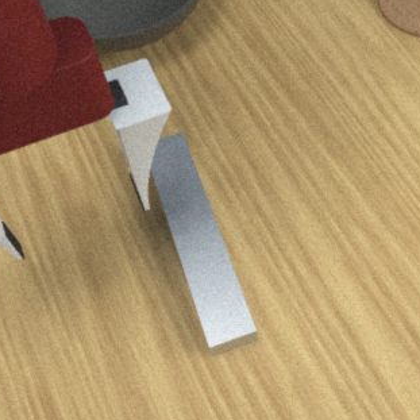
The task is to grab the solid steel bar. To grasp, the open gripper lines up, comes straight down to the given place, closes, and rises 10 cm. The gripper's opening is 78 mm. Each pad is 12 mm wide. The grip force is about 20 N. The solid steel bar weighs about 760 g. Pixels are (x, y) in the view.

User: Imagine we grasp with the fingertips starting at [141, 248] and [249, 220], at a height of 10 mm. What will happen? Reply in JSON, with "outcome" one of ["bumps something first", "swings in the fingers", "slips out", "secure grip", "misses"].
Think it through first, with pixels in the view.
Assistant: Way in: clear.
The fingers overlap it by 8 mm from their tips.
Width at the pads: 31 mm
Once gripped, the pads press on it head-on.
Weight: about 760 g
Center of mass: [196, 236], 1 mm horizontally from the middle of where it's gripped
The pads can hold that.
Answer: {"outcome": "secure grip"}
